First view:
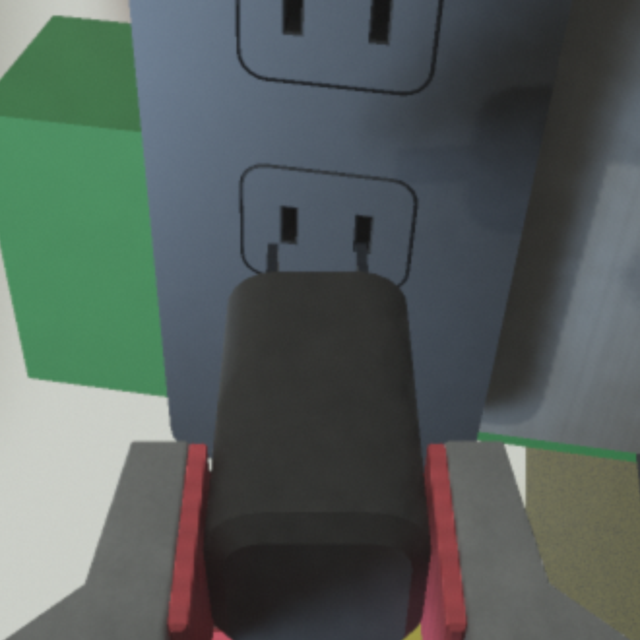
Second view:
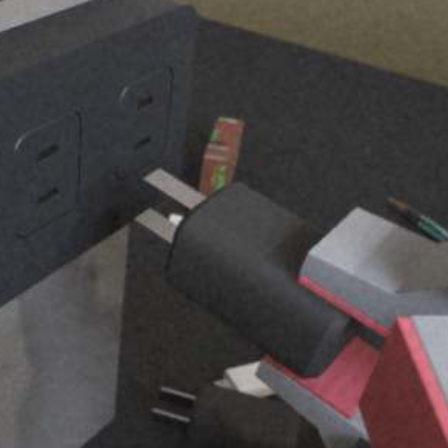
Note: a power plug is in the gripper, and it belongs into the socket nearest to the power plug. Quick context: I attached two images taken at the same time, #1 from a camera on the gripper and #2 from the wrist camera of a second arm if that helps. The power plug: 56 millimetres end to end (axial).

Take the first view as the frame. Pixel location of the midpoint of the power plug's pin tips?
[317, 259]
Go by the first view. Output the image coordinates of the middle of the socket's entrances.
[326, 230]
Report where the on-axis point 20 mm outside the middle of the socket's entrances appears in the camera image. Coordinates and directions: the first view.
[307, 307]
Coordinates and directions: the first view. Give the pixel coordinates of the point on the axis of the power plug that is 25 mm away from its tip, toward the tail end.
[317, 383]
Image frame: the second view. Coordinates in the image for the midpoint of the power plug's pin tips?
[144, 195]
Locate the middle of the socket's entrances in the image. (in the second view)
[48, 175]
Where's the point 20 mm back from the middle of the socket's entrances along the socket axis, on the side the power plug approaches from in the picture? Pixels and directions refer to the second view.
[110, 206]
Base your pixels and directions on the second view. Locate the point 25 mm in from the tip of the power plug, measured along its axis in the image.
[229, 249]
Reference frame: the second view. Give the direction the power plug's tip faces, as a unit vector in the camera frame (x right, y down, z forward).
[-0.72, -0.51, 0.46]
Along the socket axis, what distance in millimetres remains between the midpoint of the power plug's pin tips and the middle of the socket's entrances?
21.7 mm
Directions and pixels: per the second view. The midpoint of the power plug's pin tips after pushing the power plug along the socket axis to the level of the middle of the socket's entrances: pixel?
[78, 164]
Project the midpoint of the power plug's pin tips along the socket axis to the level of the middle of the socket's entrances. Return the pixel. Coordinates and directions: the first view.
[337, 175]
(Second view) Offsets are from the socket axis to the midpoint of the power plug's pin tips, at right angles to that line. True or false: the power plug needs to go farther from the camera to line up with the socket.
False
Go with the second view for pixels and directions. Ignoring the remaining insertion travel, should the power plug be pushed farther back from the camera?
No.
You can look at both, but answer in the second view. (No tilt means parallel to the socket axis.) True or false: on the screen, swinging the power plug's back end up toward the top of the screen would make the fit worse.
False
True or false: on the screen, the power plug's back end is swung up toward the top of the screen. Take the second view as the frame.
False
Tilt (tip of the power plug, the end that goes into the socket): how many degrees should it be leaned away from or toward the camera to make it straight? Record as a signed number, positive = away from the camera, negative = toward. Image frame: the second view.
5°
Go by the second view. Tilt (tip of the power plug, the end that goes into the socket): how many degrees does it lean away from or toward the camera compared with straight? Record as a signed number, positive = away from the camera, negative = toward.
-5°
